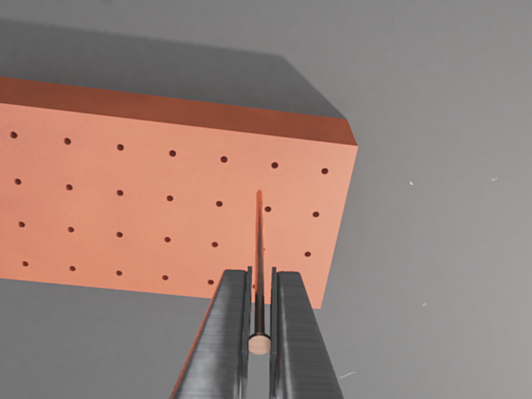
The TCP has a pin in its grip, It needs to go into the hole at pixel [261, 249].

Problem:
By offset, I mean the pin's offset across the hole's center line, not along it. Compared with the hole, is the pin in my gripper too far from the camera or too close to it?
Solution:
It's too close to the camera.
